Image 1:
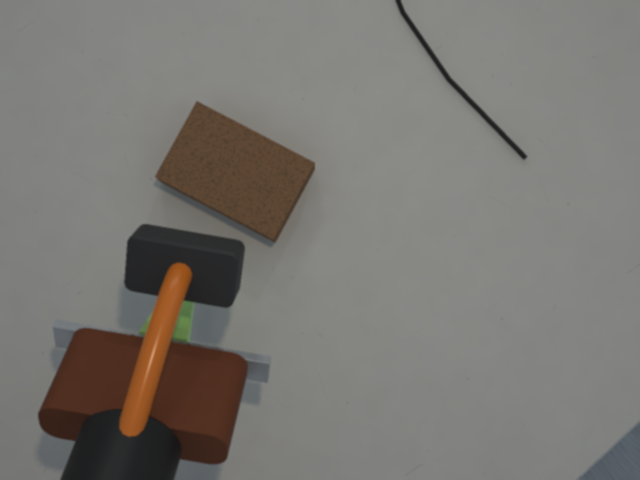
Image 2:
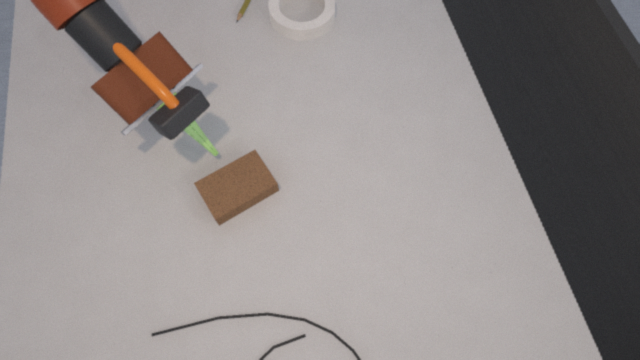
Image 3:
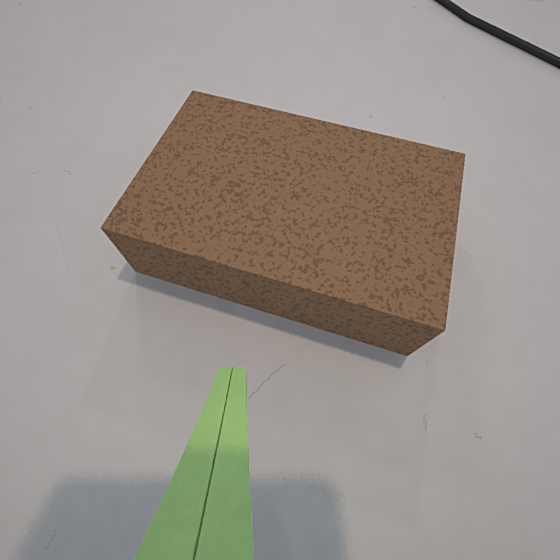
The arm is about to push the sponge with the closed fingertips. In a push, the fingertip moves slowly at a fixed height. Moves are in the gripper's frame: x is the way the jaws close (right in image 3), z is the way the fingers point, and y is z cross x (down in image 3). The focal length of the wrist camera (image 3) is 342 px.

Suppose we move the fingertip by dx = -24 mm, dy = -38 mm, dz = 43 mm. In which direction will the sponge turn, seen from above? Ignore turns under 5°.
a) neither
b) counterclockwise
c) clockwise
c

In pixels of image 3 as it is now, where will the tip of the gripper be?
[167, 191]

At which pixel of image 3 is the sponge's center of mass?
[293, 215]

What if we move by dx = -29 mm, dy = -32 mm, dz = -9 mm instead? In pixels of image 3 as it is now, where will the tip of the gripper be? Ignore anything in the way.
[59, 262]

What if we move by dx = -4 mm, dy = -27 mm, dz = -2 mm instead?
[207, 275]

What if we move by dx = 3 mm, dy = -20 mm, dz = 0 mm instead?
[245, 303]

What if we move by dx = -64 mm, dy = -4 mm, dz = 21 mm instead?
[22, 321]
